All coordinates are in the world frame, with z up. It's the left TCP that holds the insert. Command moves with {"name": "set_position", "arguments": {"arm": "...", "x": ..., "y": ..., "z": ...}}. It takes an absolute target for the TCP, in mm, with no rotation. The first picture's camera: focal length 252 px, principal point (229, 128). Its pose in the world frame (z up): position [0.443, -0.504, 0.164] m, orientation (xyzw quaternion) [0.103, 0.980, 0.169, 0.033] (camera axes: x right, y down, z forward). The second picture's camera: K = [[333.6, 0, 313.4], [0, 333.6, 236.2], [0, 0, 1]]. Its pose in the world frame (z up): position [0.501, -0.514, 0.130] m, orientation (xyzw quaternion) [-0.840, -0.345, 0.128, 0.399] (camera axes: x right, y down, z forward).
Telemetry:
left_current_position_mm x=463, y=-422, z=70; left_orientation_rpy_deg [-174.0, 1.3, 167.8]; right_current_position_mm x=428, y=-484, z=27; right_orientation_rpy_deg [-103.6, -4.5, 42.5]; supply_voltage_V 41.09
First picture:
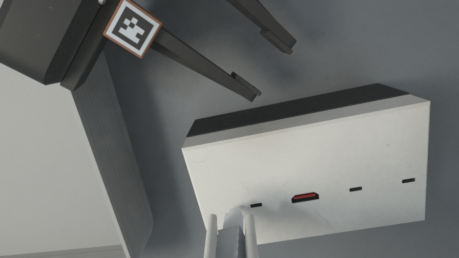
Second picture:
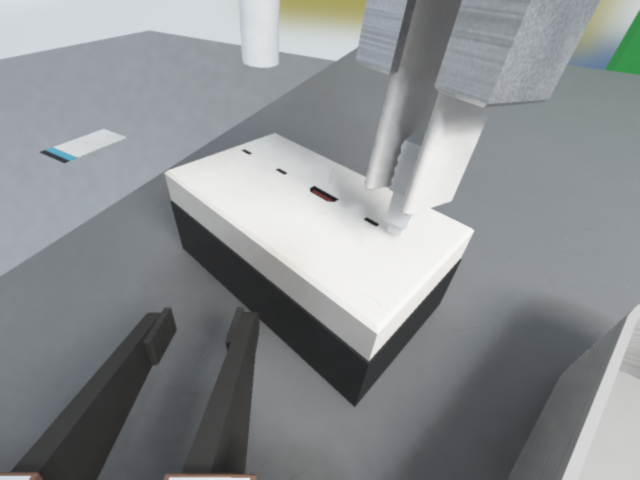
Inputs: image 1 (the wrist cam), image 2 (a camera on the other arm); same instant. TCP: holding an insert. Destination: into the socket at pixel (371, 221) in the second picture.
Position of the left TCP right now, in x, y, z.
x=463, y=-422, z=70
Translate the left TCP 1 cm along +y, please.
{"name": "set_position", "arguments": {"arm": "left", "x": 463, "y": -412, "z": 70}}
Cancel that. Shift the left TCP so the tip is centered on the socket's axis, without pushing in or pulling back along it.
{"name": "set_position", "arguments": {"arm": "left", "x": 452, "y": -420, "z": 70}}
